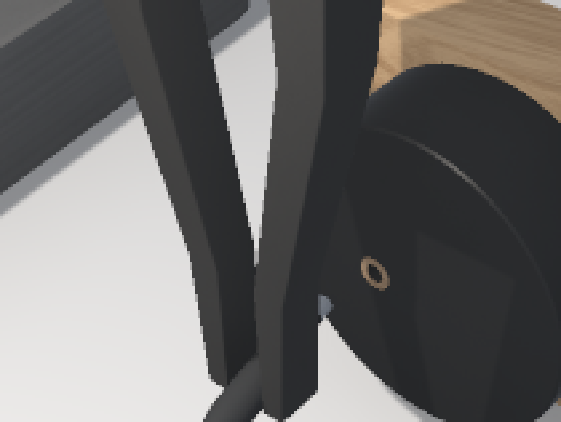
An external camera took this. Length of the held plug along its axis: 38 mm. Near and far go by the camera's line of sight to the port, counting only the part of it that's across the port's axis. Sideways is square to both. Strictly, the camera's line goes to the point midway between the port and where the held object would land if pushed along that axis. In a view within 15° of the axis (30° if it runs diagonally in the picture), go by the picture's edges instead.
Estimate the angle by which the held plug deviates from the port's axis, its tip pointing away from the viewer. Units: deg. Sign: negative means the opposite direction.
6

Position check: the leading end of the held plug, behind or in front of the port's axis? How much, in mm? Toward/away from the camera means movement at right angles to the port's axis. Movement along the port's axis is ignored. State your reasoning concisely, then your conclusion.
Tip at (325, 301), port at (374, 273)
Gap along the axis ≈ 13.3 mm
Pushed straight in, it lands at (373, 261)
Its miss has a component of 6.4 px toward the viewer
Scale that way ≈ 3.05 px/mm
Offset = 6.4 / 3.05 = 2.1 mm
Final answer: in front, 2.1 mm

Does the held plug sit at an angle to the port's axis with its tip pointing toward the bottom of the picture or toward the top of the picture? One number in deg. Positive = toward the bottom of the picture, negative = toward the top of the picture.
-8

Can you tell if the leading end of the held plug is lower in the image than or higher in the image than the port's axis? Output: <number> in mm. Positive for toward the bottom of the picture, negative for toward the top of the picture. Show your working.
Tip at (325, 301), port at (374, 273)
Gap along the axis ≈ 13.3 mm
Pushed straight in, it lands at (373, 261)
Its miss has a component of 10.1 px toward the top of the picture
Scale that way ≈ 5.5 px/mm
Offset = 10.1 / 5.5 = 1.8 mm
Final answer: -1.8
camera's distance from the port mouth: 35.2 cm
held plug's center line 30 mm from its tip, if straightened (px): (206, 399)
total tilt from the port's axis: 10°
